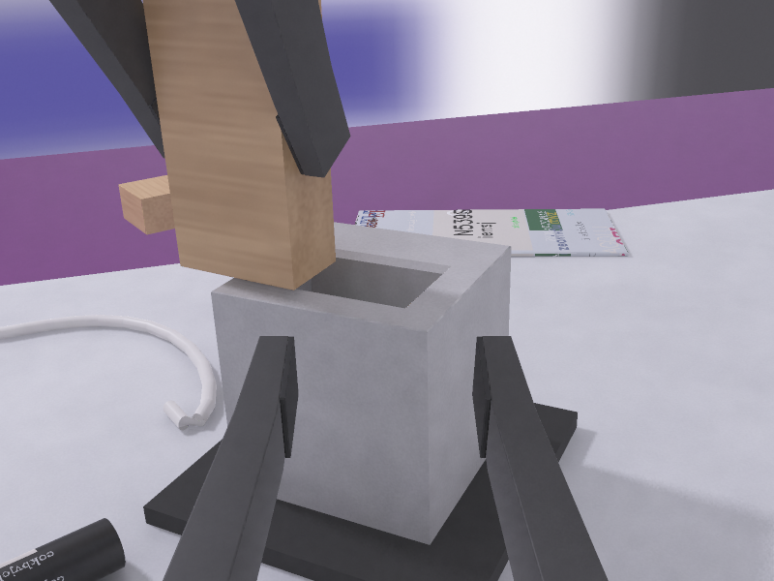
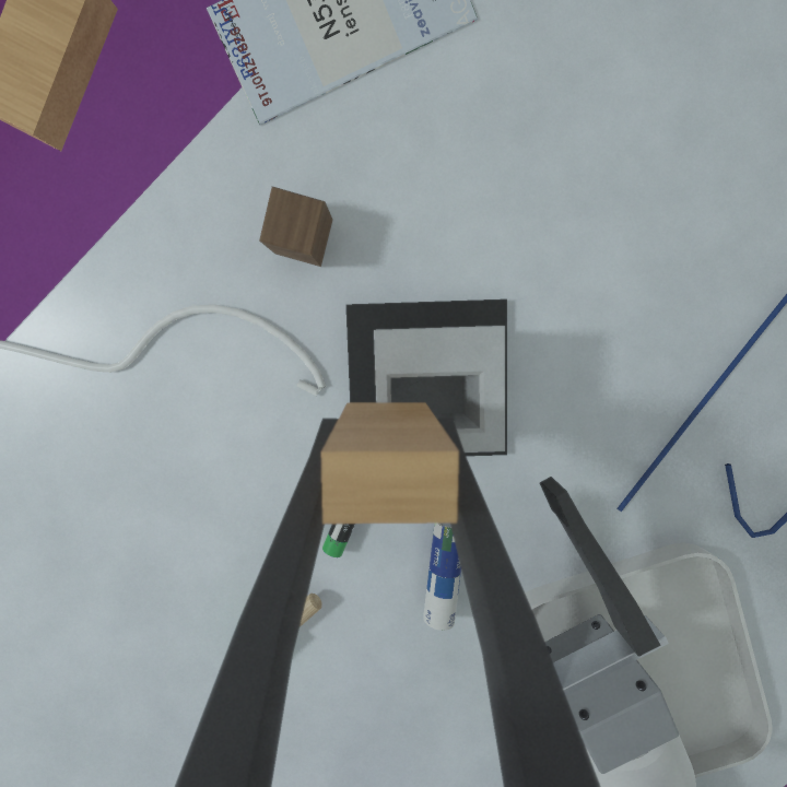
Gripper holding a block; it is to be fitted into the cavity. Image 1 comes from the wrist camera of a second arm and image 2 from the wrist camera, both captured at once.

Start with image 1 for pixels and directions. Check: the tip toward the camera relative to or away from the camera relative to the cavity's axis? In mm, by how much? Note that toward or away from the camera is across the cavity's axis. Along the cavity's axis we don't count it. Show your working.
Tip at (258, 264), cavity at (351, 273)
Gap along the axis ≈ 2.3 mm
Pushed straight in, it lands at (259, 272)
Its miss has a component of 8.0 px away from the camera
Scale that way ≈ 1.35 px/mm
Offset = 8.0 / 1.35 = 5.9 mm
=> 5.9 mm away

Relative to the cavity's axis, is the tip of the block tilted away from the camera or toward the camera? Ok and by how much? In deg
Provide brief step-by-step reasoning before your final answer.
Tip at (258, 264)
50 mm back along its center line: (240, 84)
If it were straight, that would be at (240, 83)
The difference has a component of 0.9 px toward the camera
At about 0.69 px/mm, that's 0.9 / 0.69 = 1.3 mm
Its back end leans asin(1.3 / 50) = 1° that way, so its tip points away from the camera
=> 1° away
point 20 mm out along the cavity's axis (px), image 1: (347, 204)
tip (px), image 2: (386, 424)
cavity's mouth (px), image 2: (435, 403)
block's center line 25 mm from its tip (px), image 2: (387, 435)
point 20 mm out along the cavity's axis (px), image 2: (440, 409)
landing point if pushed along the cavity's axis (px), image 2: (386, 423)

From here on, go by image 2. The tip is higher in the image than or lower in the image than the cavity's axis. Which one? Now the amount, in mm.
9.7 mm lower

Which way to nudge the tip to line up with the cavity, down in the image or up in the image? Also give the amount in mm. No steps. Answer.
9.7 mm up
